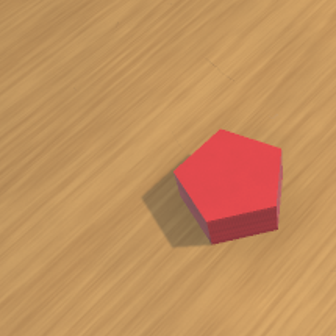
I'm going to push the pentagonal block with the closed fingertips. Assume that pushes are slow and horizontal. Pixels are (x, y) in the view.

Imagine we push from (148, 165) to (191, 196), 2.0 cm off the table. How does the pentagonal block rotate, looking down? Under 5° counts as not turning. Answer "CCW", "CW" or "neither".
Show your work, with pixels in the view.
In the view, it goes mostly right.
The center of mass is at (233, 187). Projected to the push's height, it's at (232, 178).
The push's line passes below the center of mass.
Pushing right, below the center of mass, turns it counterclockwise.
Answer: CCW
